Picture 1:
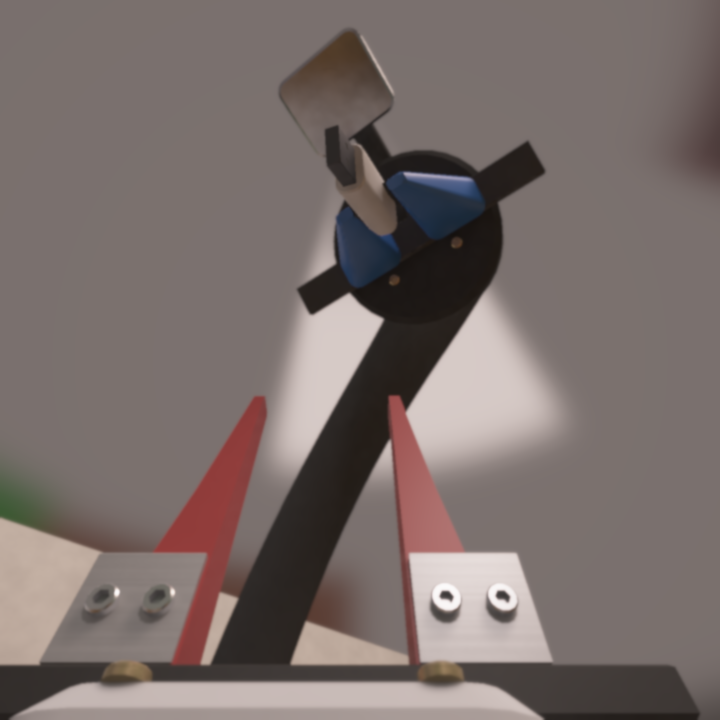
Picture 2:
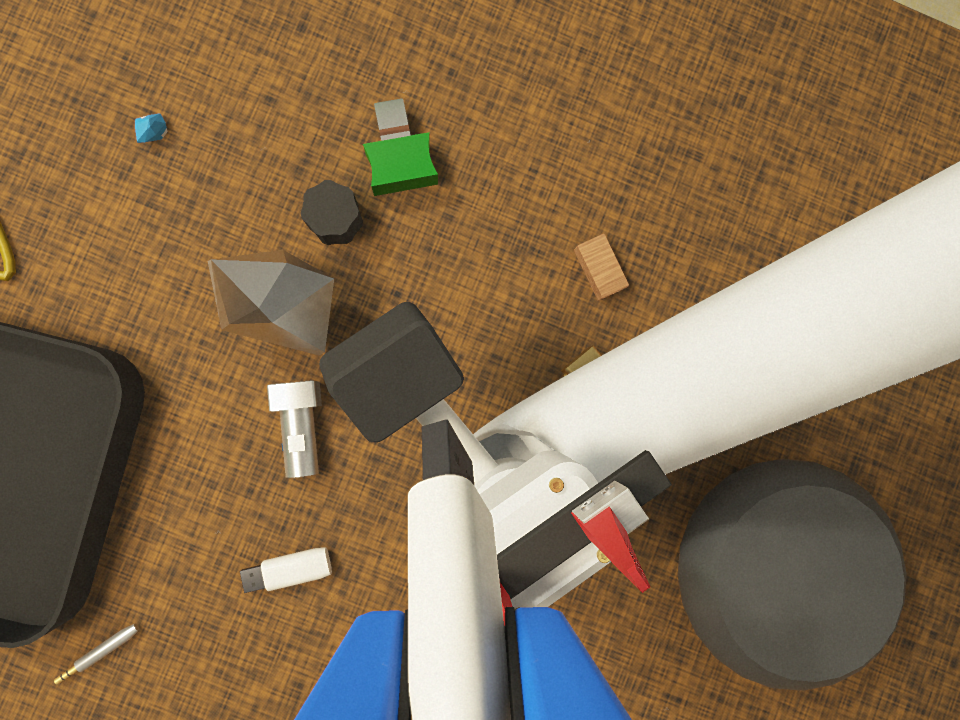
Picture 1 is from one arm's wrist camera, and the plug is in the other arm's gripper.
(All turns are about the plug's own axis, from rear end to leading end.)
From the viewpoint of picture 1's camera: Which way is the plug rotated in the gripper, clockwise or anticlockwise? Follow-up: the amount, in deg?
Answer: Clockwise, 20°
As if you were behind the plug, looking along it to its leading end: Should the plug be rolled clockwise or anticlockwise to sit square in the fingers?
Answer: Clockwise
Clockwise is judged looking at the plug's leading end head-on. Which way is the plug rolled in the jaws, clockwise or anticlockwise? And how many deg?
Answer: Clockwise, 20°
